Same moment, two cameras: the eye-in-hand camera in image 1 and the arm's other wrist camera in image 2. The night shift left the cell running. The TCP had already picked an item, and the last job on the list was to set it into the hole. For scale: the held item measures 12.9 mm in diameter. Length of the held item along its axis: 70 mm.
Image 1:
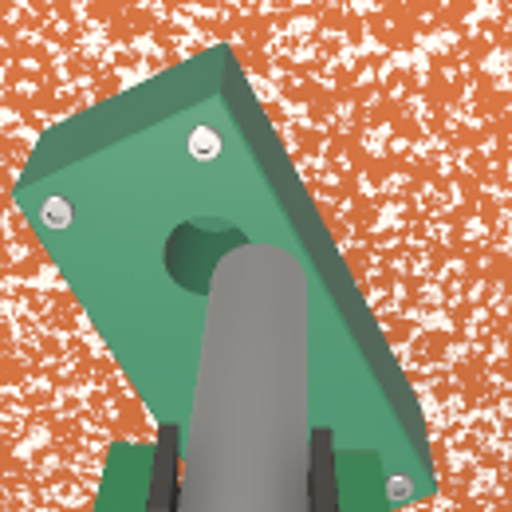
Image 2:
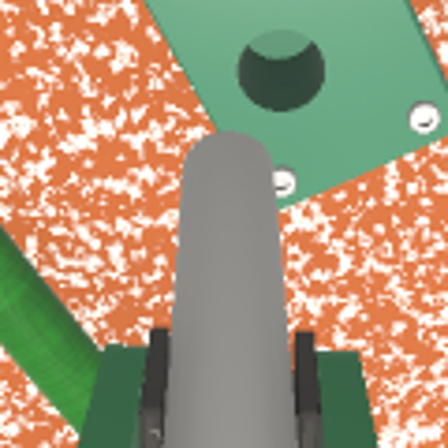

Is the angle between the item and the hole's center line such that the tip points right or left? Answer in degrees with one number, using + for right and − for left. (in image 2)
-1
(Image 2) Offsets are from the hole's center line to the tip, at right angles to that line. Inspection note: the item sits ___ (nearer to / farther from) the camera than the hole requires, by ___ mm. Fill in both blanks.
Farther from, 6.5 mm
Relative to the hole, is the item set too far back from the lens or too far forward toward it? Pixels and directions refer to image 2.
Too far back from the lens, 6.5 mm.
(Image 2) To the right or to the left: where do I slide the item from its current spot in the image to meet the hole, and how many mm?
To the right, 8.0 mm
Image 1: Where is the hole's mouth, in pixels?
[208, 256]
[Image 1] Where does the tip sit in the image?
[258, 286]
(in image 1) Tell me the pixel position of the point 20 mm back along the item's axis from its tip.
[253, 364]
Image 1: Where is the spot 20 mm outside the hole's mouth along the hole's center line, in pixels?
[201, 321]
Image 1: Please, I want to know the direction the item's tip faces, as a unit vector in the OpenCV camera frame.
[0.05, -0.34, 0.94]
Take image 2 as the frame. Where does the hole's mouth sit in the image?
[281, 71]
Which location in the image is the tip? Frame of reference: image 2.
[228, 172]
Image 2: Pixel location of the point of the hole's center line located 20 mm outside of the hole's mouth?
[284, 124]
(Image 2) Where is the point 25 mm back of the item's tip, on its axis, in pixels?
[229, 267]
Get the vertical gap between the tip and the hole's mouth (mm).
21.7
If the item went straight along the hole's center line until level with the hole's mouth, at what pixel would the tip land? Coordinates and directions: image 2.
[230, 109]
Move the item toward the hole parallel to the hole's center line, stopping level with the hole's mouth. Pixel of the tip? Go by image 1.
[259, 217]
